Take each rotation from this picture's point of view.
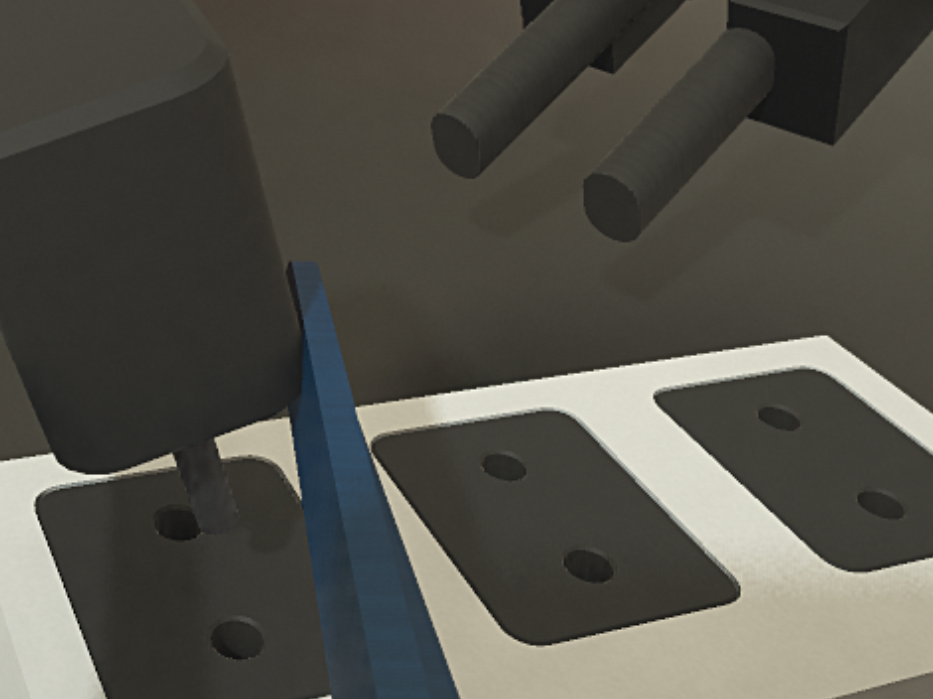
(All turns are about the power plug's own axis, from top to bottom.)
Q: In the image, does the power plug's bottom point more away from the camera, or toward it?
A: away
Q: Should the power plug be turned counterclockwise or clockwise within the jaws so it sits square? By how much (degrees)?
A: 13° clockwise
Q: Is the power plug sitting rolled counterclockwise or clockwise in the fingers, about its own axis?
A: counterclockwise
